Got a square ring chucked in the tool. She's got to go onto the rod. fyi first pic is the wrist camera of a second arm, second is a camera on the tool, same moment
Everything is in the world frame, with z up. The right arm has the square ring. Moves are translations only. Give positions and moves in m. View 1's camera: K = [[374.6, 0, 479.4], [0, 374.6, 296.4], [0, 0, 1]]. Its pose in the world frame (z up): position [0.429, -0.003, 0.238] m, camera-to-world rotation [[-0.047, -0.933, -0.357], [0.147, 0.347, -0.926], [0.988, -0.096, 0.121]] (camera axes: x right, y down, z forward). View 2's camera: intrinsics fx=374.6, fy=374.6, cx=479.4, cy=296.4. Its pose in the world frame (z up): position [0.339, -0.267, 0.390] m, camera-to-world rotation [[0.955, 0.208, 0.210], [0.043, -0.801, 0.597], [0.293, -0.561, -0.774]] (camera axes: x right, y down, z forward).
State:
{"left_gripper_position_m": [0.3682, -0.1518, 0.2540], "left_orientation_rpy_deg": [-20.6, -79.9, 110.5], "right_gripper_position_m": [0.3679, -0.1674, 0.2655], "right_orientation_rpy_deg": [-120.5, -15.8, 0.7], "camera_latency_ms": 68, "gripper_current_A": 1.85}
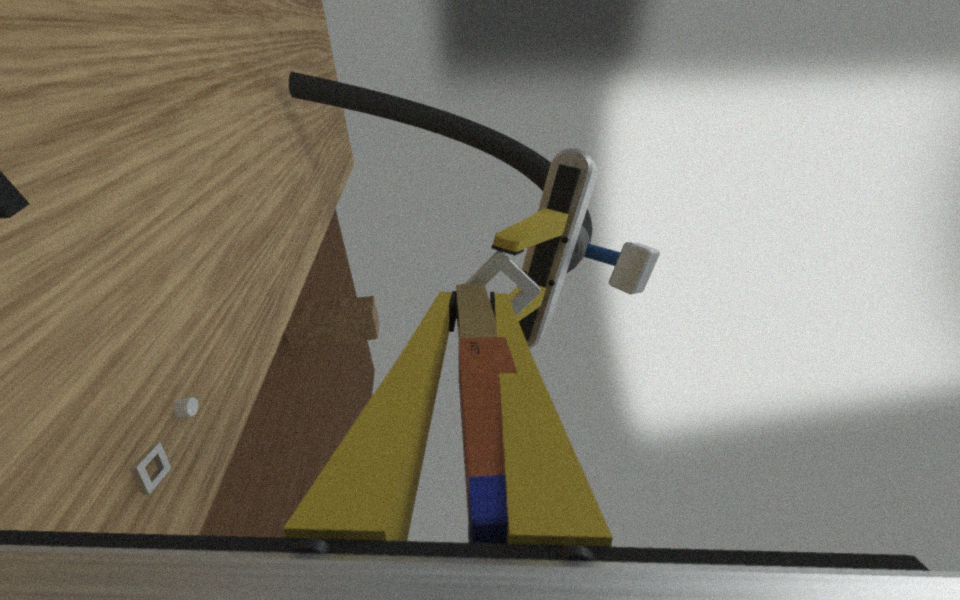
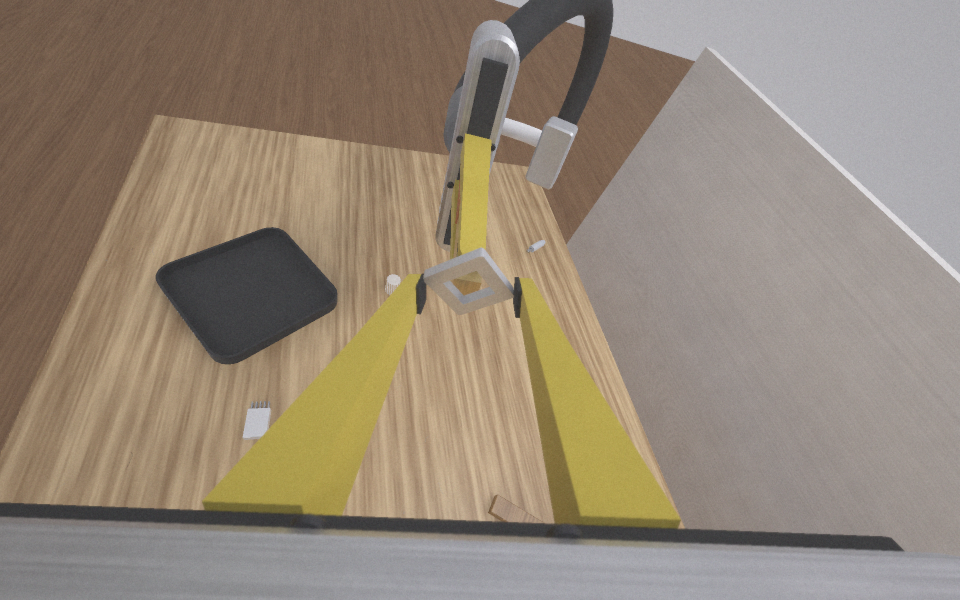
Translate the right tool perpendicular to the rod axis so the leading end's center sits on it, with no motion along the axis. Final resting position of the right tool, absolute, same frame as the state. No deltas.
[0.3695, -0.1682, 0.2508]
